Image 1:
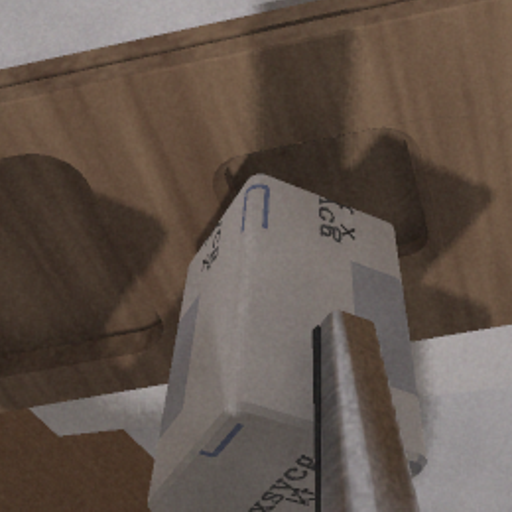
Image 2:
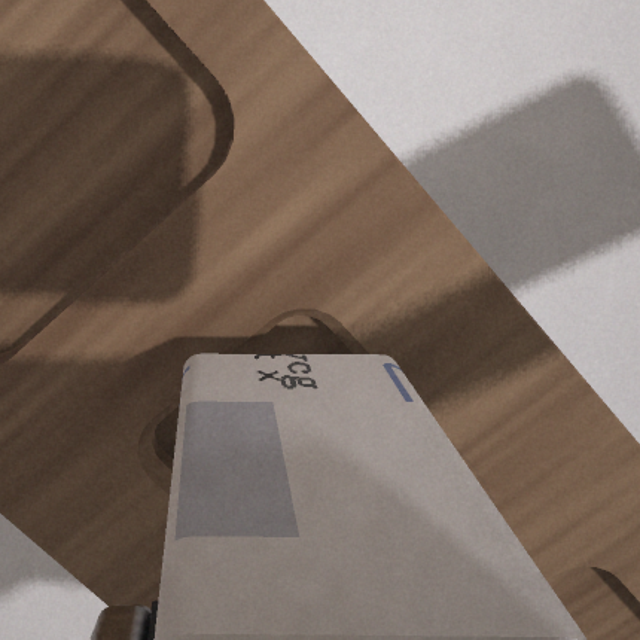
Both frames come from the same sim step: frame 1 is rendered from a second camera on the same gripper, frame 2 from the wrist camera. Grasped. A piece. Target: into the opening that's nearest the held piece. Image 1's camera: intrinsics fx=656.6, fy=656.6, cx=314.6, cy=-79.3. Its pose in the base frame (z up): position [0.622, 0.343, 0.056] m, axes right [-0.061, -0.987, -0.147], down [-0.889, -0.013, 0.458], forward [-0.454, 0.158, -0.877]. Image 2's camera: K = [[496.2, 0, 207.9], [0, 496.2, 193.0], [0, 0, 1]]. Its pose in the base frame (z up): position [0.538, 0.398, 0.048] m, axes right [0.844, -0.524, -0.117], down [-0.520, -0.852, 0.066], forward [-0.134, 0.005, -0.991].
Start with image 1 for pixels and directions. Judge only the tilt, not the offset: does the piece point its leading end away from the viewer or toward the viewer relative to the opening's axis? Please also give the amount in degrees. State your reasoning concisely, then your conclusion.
Leading end at (289, 246)
30 mm back along its center line: (285, 446)
If it were straight, that would be at (286, 445)
The difference has a component of 0.8 px away from the viewer
At about 4.29 px/mm, that's 0.8 / 4.29 = 0.2 mm
Its tail end leans asin(0.2 / 30) = 0° that way
=> 0°
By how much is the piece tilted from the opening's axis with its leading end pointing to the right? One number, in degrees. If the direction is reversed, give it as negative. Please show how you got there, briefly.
Leading end at (289, 246)
30 mm back along its center line: (285, 446)
If it were straight, that would be at (286, 445)
The difference has a component of 1.6 px to the left
At about 7.61 px/mm, that's 1.6 / 7.61 = 0.2 mm
Its tail end leans asin(0.2 / 30) = 0° that way
=> 0
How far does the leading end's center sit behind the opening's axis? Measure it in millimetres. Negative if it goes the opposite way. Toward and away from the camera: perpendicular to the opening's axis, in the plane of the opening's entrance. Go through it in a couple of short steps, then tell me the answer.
Image 1: leading end at (289, 246), opening at (330, 216)
Image 2: leading end at (287, 445), opening at (294, 454)
Let g be the gap along the axis, d the offset away from image 1's camera, and s the offset to the right in image 1
s ≈ -7.4 mm
In image 1 it looks 4.3 mm out along the axis: 0.76 g + 0.65 d + 0.02 s = 4.3
In image 2 it looks -0.6 mm across the axis (right is positive): -0.96 d + 0.27 s = -0.6
Solving: g = 7.1 mm, d = -1.5 mm
=> -1.5
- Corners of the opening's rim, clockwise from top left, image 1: (216, 168), (403, 131), (434, 260), (266, 290)
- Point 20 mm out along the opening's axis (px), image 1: (336, 323)
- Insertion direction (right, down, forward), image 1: [-0.02, -0.43, 0.90]
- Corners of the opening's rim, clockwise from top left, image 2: (136, 448), (307, 307), (450, 460), (282, 585)
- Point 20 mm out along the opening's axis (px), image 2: (324, 583)
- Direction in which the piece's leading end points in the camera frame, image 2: [0.01, -0.19, 0.98]
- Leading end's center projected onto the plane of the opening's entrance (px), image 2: (279, 412)
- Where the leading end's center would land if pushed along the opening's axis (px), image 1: (290, 212)
